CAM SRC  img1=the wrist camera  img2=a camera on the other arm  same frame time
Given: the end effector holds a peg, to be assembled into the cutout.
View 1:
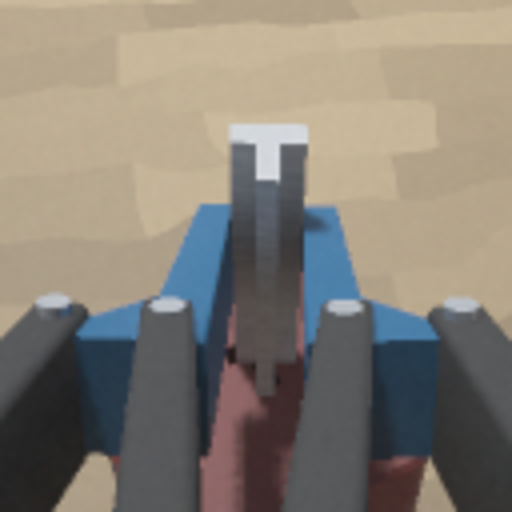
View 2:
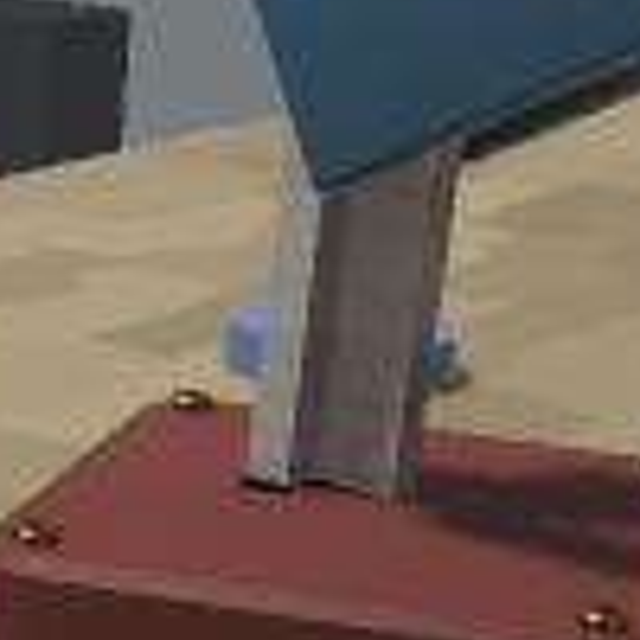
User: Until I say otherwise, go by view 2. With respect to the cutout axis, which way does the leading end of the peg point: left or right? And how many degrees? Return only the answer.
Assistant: 2 degrees left
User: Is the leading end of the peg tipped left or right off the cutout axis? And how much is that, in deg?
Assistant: 2 degrees left
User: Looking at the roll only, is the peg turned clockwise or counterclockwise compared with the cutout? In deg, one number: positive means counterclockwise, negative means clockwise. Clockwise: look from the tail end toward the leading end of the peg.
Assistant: -23
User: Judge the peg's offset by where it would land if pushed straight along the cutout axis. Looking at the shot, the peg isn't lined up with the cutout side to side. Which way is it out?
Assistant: Right
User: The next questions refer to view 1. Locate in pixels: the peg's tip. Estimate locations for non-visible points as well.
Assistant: [265, 369]
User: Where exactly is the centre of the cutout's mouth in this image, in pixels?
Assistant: [261, 362]
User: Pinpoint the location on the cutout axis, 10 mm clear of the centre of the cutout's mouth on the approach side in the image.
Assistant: [260, 334]
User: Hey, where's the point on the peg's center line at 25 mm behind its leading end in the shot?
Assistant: [266, 297]
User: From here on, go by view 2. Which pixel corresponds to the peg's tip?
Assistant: [344, 479]
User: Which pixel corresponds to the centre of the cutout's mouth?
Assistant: [320, 480]
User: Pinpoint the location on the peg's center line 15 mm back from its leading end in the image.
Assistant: [366, 309]
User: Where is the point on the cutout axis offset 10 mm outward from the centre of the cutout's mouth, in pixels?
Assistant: [331, 367]
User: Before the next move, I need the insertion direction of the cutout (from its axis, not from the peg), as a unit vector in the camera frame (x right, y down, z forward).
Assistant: [-0.05, 0.92, 0.38]
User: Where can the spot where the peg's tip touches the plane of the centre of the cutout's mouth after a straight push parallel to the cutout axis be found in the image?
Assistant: [344, 483]
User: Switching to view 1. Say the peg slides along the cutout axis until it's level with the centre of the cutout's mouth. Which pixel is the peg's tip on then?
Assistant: [265, 370]
